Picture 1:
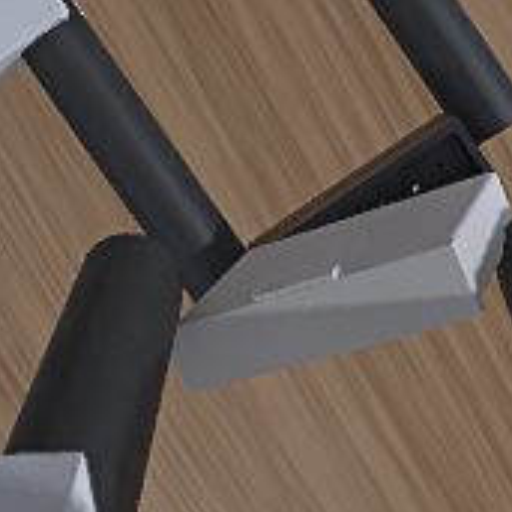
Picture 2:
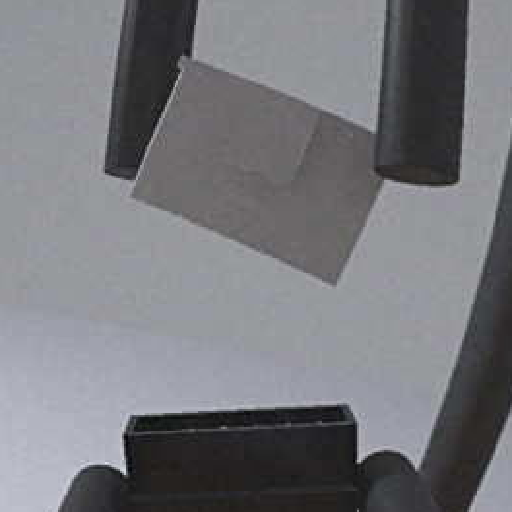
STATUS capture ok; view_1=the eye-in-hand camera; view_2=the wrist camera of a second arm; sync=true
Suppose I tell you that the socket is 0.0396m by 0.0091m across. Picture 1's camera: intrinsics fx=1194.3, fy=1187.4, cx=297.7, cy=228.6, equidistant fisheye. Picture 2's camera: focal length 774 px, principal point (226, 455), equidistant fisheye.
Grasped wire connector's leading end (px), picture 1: (376, 240)
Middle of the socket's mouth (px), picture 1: (371, 220)
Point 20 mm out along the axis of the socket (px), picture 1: (381, 237)
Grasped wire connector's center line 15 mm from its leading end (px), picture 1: (341, 285)
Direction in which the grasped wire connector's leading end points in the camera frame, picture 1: [0.35, -0.37, 0.86]
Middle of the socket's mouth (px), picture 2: (239, 419)
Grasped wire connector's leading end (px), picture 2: (233, 239)
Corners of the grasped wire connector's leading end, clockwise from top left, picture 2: (127, 195), (141, 198), (337, 284), (335, 287)
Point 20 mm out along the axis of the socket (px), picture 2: (234, 313)
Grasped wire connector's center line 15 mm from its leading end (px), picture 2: (268, 160)
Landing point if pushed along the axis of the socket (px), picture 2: (243, 422)
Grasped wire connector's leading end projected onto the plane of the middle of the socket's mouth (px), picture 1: (360, 211)
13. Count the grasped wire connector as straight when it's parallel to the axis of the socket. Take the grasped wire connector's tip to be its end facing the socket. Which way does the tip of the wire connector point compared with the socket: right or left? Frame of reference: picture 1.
Right
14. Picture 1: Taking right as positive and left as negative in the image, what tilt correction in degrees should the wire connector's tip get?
-21.2°
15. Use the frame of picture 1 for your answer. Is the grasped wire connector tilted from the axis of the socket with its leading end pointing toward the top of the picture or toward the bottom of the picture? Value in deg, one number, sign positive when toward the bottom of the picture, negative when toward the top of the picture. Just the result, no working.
-14.8
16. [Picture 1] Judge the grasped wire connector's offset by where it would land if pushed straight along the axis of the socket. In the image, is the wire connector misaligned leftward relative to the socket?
Yes
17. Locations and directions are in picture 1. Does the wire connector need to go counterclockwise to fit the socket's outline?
Yes
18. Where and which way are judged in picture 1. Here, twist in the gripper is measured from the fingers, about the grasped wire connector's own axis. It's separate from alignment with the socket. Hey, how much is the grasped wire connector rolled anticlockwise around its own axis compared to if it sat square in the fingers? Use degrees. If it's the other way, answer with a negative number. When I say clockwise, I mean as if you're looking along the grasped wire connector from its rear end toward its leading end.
21.5
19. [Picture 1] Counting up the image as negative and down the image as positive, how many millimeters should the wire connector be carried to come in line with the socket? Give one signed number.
+2 mm
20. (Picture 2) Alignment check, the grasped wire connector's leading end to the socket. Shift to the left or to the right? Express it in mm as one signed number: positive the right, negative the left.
-1
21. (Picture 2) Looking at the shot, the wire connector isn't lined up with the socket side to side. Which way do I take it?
Left
